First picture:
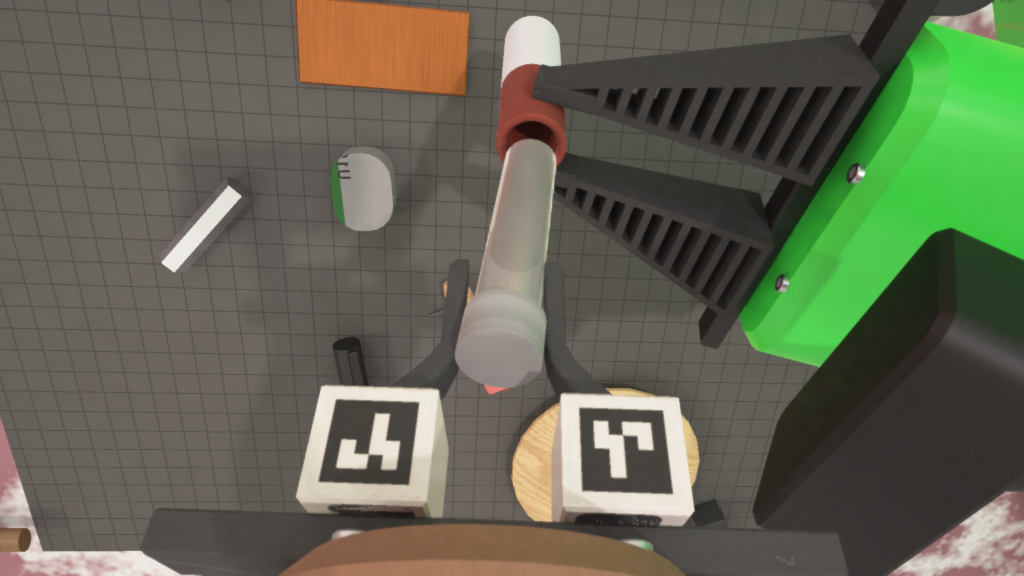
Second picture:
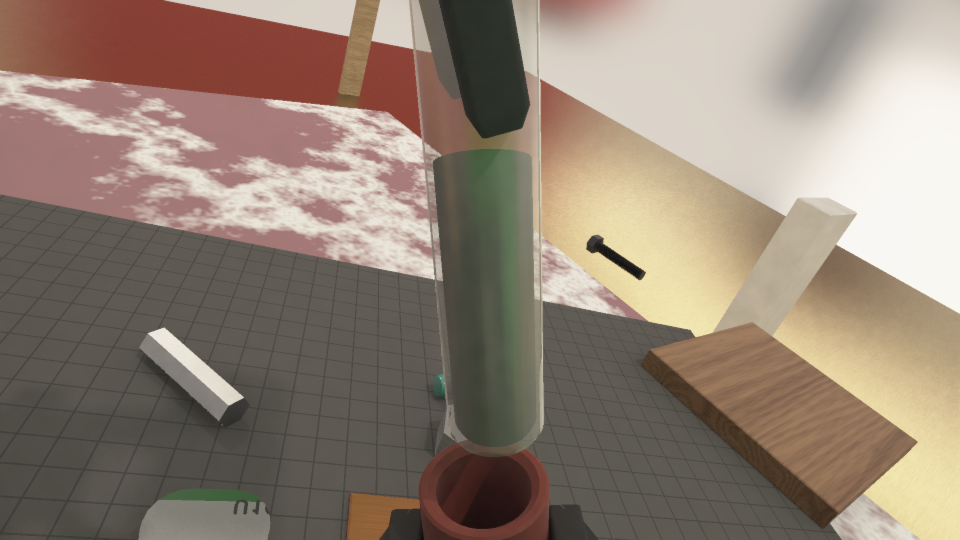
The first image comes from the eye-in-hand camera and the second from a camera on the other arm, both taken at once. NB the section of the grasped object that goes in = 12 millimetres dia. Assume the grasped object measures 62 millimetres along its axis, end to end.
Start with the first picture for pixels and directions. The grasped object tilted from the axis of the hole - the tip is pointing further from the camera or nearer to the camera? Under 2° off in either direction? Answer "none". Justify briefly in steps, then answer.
Tip at (531, 159)
50 mm back along its center line: (506, 310)
If it were straight, that would be at (529, 312)
The difference has a component of 0.9 px nearer to the camera
At about 4.0 px/mm, that's 0.9 / 4.0 = 0.2 mm
Its back end leans asin(0.2 / 50) = 0° that way
Answer: none
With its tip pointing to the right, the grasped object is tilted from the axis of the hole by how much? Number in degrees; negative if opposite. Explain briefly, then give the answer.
Tip at (531, 159)
50 mm back along its center line: (506, 310)
If it were straight, that would be at (529, 312)
The difference has a component of 23.2 px to the left
At about 5.67 px/mm, that's 23.2 / 5.67 = 4.1 mm
Its back end leans asin(4.1 / 50) = 5° that way, so its tip points to the right
Answer: 5
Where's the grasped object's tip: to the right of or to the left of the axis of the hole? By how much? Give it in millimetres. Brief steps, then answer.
Tip at (531, 159), hole at (531, 146)
Gap along the axis ≈ 9.2 mm
Pushed straight in, it lands at (531, 139)
Its miss has a component of 0.1 px to the left
Scale that way ≈ 4.07 px/mm
Offset = 0.1 / 4.07 = 0.0 mm
Answer: 0.0 mm
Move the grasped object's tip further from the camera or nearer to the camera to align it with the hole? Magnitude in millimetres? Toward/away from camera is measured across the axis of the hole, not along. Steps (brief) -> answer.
The first picture: tip at (531, 159), hole at (531, 146)
The second picture: tip at (496, 427), hole at (483, 482)
Let g be the gap along the axis, d the offset away from the first picture's camera, and s the offset to the right in the first picture
s ≈ 0.0 mm
In the first picture it looks 3.0 mm out along the axis: 0.51 g + 0.86 d = 3.0
In the second picture it looks 6.5 mm out along the axis: 0.67 g - 0.14 d - 0.73 s = 6.5
Solving: g = 9.3 mm, d = -2.0 mm
Answer: further, 2.0 mm
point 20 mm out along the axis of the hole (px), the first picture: (530, 193)
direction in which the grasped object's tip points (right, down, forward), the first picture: [0.11, -0.68, 0.73]
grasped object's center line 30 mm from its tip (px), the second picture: (484, 198)
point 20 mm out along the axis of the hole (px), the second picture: (477, 361)
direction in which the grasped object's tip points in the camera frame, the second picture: [0.05, 0.91, 0.41]
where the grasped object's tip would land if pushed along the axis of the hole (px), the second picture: (497, 479)
